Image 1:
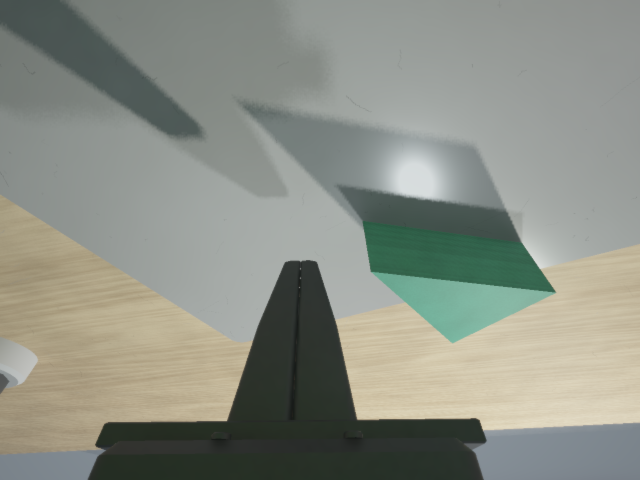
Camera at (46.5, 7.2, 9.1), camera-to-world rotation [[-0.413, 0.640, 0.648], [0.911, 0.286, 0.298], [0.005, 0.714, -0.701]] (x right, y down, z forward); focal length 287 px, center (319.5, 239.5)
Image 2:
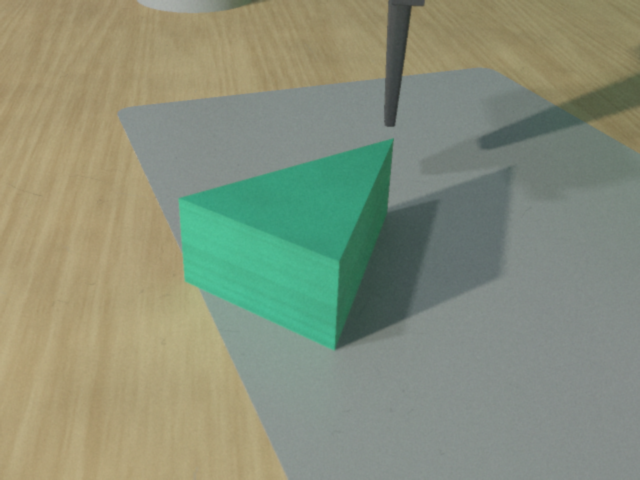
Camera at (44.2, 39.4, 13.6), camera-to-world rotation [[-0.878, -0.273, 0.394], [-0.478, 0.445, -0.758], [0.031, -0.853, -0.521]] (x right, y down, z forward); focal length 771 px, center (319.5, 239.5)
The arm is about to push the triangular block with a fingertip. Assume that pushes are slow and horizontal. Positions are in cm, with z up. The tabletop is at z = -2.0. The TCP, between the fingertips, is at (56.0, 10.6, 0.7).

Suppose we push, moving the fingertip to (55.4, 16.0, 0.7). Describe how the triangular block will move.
It slides, and turns clockwise by about 15° (seen from above).

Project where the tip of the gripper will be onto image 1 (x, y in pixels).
(406, 285)
